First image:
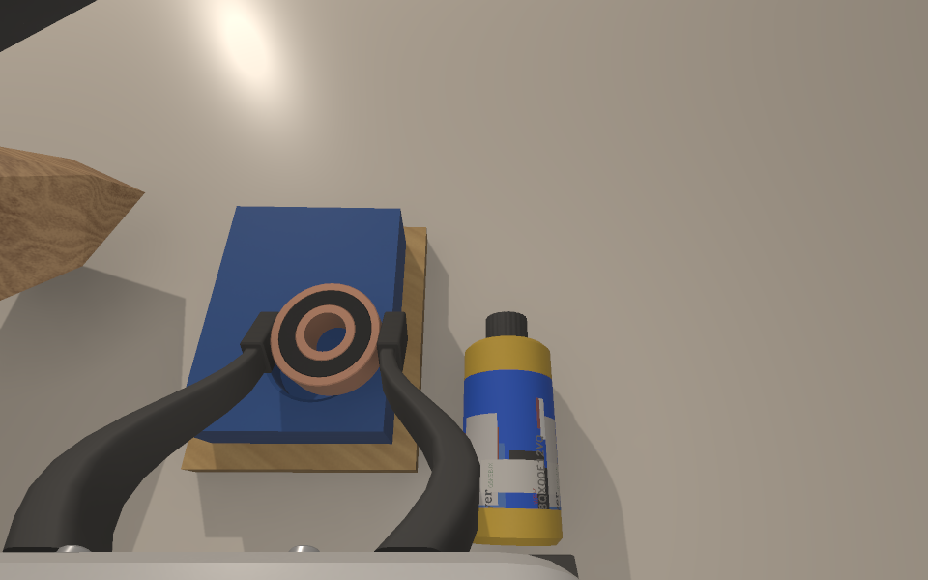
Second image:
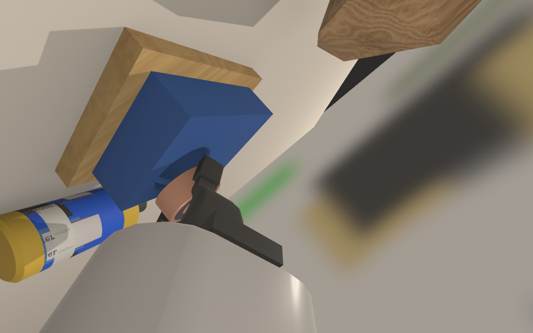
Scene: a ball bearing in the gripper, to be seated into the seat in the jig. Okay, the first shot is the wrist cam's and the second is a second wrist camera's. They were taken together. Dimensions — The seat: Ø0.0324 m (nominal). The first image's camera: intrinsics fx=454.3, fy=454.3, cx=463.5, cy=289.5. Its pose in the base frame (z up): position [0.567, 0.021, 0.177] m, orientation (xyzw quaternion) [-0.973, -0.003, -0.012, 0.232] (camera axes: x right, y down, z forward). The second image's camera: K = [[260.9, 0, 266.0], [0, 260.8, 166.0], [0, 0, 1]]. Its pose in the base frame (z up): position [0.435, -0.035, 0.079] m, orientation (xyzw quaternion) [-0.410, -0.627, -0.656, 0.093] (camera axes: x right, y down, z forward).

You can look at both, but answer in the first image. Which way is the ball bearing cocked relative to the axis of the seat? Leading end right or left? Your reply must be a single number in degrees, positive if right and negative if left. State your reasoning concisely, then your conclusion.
Leading end at (335, 345)
10 mm back along its center line: (327, 334)
If it were straight, that would be at (328, 333)
The difference has a component of 0.8 px left
At about 3.39 px/mm, that's 0.8 / 3.39 = 0.2 mm
Its rear end leans asin(0.2 / 10) = 1° that way, so its leading end points right
Answer: 1

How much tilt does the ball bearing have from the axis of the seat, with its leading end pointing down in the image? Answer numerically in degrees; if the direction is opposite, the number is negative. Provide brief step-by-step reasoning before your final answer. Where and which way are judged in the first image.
Leading end at (335, 345)
10 mm back along its center line: (327, 334)
If it were straight, that would be at (328, 333)
The difference has a component of 0.6 px down in the image
At about 3.18 px/mm, that's 0.6 / 3.18 = 0.2 mm
Its rear end leans asin(0.2 / 10) = 1° that way, so its leading end points up in the image
Answer: -1

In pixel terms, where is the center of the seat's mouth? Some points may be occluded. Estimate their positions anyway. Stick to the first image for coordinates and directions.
(318, 349)

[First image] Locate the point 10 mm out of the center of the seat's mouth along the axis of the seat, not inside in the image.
(309, 338)

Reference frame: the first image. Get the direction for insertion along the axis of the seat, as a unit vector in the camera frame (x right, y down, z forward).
[-0.02, 0.45, 0.89]

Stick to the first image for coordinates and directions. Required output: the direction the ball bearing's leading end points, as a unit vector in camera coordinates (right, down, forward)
[0.00, 0.43, 0.90]

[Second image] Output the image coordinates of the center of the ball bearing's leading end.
(182, 185)

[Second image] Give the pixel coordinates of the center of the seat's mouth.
(183, 169)

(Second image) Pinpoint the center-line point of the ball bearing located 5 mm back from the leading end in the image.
(188, 192)

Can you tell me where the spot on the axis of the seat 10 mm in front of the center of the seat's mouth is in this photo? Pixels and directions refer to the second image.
(195, 183)

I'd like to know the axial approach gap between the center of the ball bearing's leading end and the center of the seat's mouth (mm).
5.4

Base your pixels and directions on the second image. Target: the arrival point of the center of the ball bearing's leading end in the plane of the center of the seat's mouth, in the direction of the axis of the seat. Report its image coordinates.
(176, 177)

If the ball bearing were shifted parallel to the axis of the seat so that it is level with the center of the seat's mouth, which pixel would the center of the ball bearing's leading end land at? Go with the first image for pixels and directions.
(339, 351)
